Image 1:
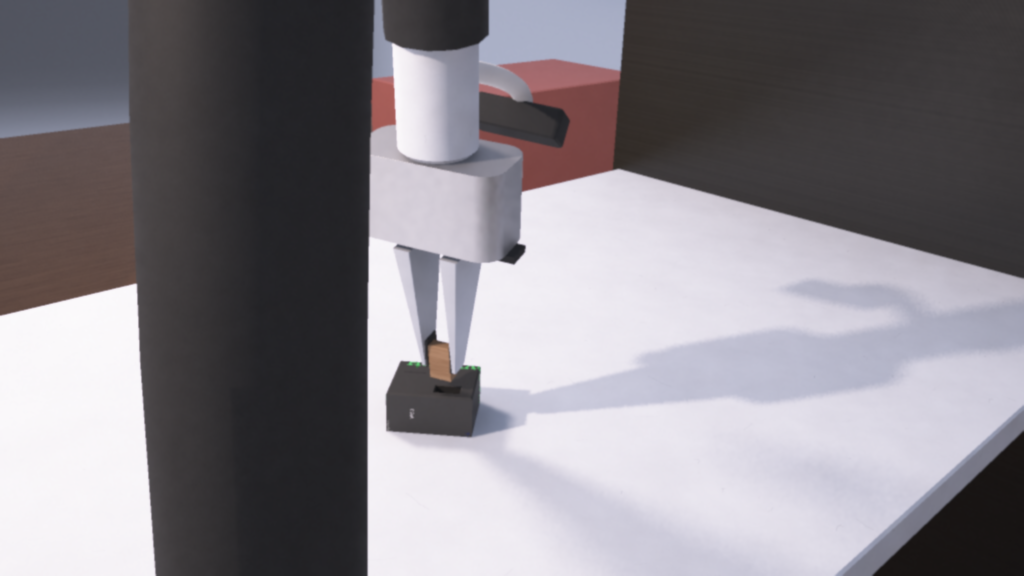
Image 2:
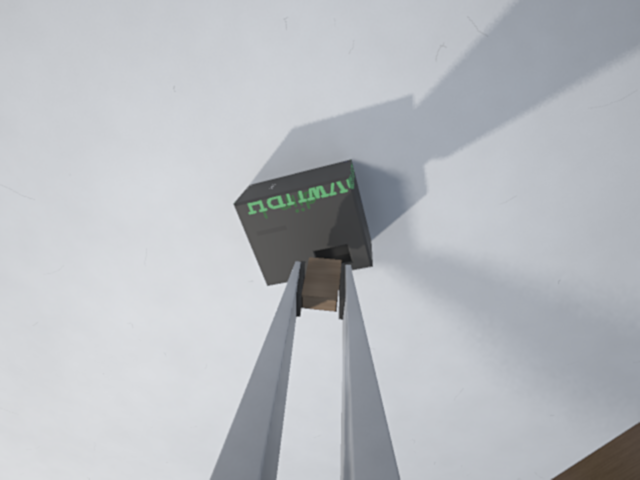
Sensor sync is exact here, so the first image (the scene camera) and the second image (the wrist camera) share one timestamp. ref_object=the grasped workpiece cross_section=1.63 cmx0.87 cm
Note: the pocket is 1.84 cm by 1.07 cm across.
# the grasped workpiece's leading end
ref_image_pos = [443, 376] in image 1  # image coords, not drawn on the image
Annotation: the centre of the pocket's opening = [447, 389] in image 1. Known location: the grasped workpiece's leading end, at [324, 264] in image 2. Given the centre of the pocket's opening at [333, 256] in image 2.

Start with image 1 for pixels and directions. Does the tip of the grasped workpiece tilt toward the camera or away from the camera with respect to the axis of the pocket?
Away
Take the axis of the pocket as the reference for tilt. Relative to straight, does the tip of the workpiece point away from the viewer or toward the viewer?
away
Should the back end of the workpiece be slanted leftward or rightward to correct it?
It should be slanted rightward.
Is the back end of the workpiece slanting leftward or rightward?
It slants leftward.
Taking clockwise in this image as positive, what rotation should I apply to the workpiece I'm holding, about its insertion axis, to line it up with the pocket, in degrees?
-19°
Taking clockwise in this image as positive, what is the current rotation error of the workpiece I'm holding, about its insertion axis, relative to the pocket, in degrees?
+19°
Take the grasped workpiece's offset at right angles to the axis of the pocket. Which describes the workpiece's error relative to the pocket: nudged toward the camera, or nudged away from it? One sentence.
It's nudged away from the camera.
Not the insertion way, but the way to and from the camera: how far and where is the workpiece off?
1.9 mm too far from the camera
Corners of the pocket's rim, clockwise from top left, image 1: [436, 384], [461, 386], [459, 393], [433, 391]
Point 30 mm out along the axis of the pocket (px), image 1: [448, 351]
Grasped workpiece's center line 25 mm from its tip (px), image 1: [441, 347]
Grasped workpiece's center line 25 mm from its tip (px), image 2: [319, 299]
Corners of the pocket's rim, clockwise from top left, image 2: [314, 251], [347, 244], [352, 261], [319, 268]
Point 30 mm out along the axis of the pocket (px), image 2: [328, 289]
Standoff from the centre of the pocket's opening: 9.0 mm
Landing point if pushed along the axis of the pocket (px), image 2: [326, 255]
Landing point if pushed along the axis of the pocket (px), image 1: [443, 387]
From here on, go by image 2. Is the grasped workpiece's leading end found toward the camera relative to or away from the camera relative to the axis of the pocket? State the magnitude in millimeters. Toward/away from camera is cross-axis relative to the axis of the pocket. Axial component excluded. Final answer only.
Toward, 0.1 mm
